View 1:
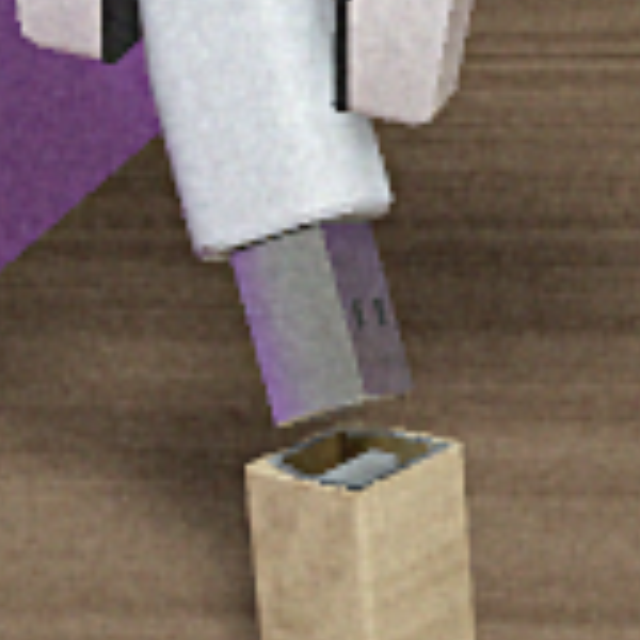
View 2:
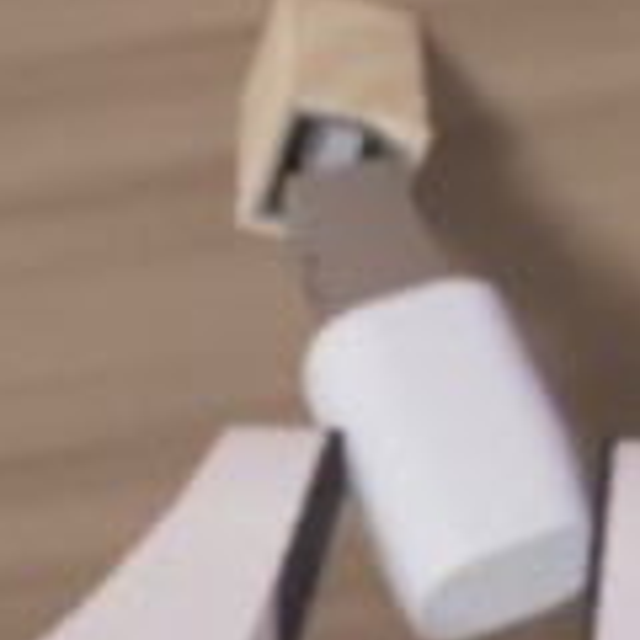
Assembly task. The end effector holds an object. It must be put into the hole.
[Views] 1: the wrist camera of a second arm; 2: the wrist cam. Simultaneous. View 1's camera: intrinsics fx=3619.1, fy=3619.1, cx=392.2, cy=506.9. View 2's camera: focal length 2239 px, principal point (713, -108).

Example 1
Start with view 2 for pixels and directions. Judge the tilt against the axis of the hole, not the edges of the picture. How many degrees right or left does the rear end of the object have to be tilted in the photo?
18° left.
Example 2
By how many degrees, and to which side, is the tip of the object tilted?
18° to the left
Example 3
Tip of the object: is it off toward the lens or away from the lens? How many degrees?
Toward the lens, 17°
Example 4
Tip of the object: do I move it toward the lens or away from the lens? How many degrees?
Away from the lens, 17°
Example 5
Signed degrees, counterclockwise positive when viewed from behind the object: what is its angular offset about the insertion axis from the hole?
+19
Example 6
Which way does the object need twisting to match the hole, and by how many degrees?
Clockwise, 19°
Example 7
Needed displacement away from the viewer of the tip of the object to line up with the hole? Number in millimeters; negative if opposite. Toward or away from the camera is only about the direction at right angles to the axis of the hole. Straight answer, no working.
+0.7
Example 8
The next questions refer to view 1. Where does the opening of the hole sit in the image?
(353, 456)
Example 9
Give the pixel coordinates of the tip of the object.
(342, 410)
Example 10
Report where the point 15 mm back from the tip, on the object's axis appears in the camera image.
(284, 191)
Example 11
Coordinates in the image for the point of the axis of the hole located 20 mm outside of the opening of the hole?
(329, 165)
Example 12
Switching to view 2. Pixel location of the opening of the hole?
(333, 176)
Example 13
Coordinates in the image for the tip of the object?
(337, 198)
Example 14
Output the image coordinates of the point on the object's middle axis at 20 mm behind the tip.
(447, 440)
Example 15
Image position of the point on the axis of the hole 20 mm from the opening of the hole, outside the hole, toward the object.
(339, 367)
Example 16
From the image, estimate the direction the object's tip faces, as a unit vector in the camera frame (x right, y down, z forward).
[-0.44, -0.66, 0.61]
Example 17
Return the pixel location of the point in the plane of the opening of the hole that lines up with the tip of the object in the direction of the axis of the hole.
(336, 168)
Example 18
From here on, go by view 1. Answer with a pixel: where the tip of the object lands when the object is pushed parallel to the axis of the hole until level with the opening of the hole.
(346, 459)
